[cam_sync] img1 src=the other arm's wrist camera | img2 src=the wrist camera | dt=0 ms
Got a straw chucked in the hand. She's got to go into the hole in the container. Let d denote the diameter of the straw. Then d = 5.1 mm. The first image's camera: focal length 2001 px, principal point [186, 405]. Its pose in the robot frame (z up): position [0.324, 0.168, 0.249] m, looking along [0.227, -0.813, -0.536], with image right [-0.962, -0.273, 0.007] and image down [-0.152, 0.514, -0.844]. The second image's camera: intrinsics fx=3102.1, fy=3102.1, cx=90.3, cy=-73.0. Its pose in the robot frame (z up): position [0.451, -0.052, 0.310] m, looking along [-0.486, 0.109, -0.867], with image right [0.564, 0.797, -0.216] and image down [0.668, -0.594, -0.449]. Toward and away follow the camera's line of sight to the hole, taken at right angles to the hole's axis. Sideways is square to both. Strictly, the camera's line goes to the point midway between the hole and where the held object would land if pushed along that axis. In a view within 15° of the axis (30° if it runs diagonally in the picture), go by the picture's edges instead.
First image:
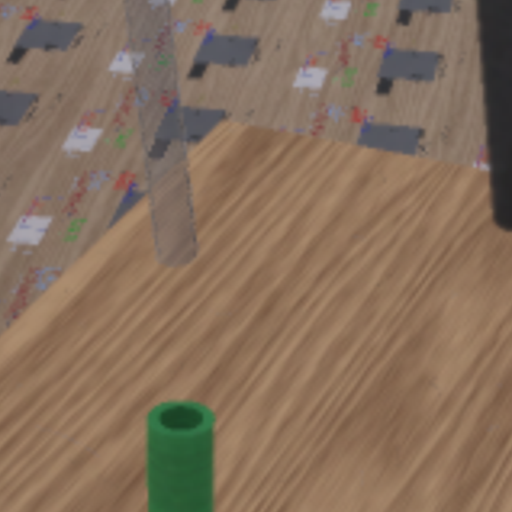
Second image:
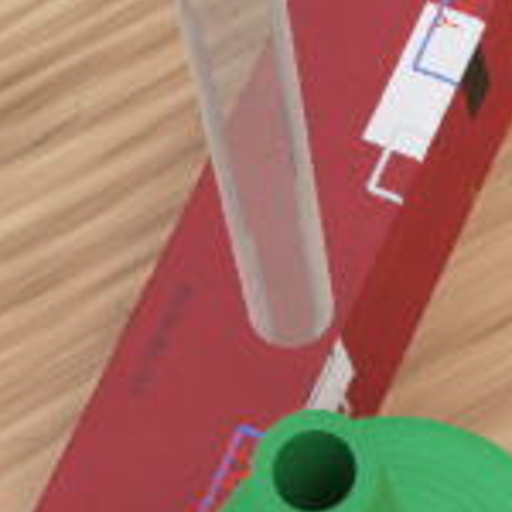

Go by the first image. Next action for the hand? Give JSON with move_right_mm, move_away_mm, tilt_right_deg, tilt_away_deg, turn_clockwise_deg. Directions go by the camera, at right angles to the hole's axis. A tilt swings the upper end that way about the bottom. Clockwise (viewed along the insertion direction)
{"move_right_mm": 0.6, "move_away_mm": 3.4, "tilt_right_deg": 6, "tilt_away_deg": 1, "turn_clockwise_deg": 0}
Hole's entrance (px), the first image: [181, 418]
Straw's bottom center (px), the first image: [177, 256]
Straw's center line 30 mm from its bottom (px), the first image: [149, 21]
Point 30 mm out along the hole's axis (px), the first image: [182, 207]
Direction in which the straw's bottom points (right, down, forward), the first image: [0.10, 0.83, 0.55]
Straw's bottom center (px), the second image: [290, 306]
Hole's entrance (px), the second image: [314, 471]
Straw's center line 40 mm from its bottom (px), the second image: [241, 57]
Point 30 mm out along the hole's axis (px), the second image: [235, 318]
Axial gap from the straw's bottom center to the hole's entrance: 25.2 mm
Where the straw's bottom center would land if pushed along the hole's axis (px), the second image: [350, 435]
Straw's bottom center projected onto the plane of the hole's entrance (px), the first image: [176, 432]

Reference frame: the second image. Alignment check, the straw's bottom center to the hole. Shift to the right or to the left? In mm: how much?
Left, 3.2 mm

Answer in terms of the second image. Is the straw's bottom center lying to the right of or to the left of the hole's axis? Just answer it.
Right
